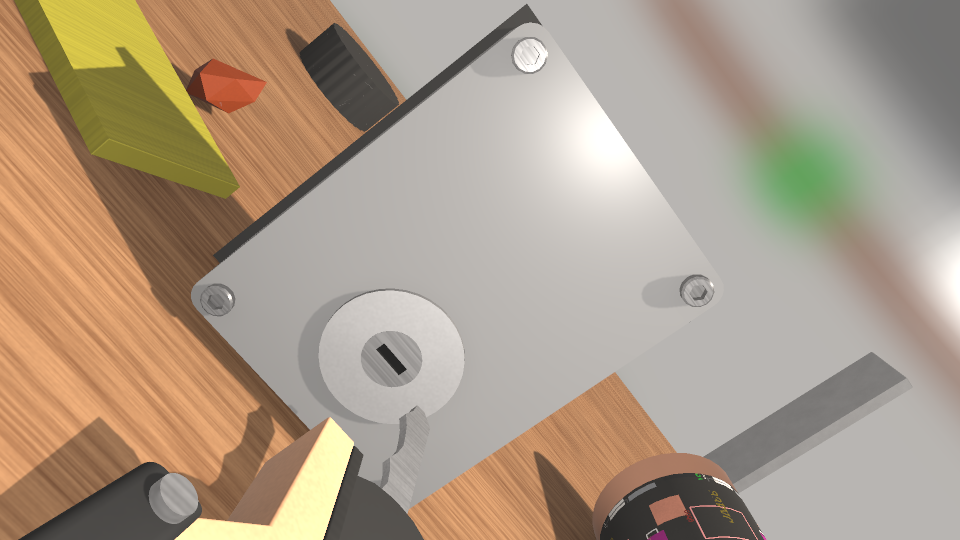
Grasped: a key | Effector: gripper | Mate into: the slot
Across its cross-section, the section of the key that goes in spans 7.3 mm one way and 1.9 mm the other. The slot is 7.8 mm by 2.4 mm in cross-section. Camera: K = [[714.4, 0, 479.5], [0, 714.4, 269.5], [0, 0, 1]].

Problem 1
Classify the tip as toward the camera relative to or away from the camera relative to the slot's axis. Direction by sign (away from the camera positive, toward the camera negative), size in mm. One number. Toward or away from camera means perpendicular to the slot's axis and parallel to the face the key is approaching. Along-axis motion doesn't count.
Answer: 7.9
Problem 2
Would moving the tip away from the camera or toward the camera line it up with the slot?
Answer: toward
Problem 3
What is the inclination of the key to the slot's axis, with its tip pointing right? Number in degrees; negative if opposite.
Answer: 3.9
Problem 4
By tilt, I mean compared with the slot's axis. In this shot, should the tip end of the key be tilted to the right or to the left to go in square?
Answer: It should be tilted to the left.
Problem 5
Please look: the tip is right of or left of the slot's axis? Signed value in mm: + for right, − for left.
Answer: 7.9
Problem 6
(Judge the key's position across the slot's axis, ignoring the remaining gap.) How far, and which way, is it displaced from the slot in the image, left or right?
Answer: 7.9 mm right
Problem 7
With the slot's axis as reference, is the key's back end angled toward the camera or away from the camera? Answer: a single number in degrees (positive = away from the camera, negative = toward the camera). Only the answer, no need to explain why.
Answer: 4.0
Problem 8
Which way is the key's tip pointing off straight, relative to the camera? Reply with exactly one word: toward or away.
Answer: toward
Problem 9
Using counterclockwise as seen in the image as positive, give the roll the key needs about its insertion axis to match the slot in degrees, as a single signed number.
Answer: -2.8
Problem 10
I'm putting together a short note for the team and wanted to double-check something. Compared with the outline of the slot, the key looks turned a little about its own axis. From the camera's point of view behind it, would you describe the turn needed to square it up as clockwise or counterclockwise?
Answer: Clockwise
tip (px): (417, 411)
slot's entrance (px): (391, 359)
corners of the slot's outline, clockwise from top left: (375, 349), (384, 343), (407, 369), (398, 375)
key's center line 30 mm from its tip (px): (389, 502)
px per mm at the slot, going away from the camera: 4.2
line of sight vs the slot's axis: 25.4°
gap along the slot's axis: 5.6 mm
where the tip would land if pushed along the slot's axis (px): (419, 398)
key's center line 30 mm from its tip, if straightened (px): (403, 495)
